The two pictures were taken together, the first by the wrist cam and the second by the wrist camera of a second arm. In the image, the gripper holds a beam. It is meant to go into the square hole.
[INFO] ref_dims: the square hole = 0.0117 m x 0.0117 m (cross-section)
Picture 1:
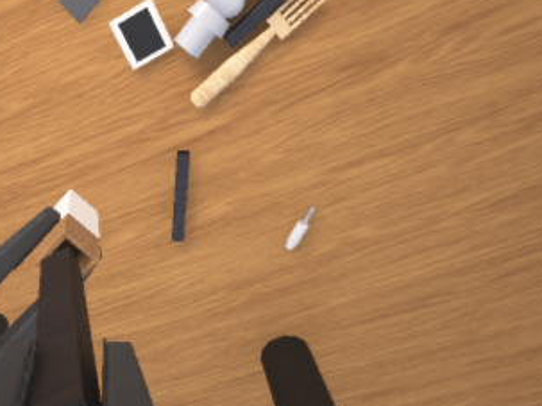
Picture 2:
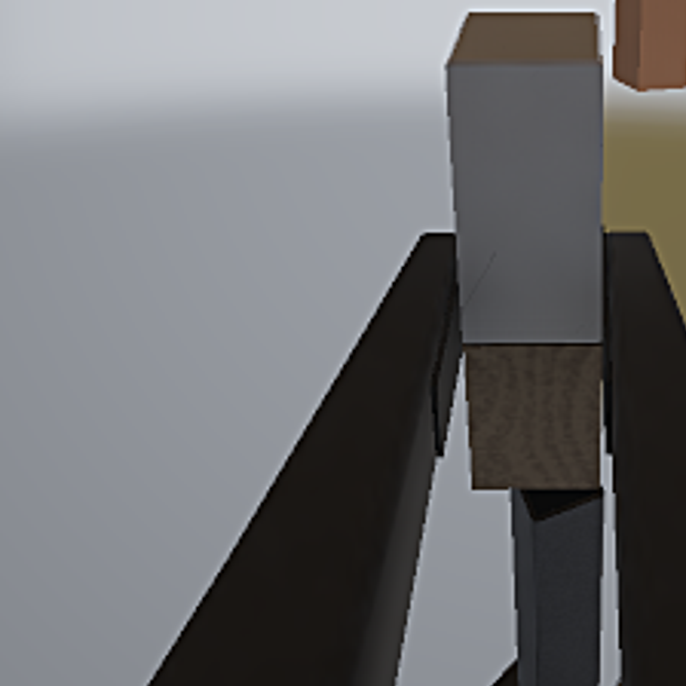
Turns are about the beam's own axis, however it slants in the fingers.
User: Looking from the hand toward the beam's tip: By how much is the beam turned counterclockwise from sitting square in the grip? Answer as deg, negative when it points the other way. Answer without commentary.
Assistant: 27

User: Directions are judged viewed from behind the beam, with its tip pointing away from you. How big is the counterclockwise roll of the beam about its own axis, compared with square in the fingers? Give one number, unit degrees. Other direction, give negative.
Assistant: 27

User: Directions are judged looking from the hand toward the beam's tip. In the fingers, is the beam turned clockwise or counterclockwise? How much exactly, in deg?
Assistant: counterclockwise, 27°
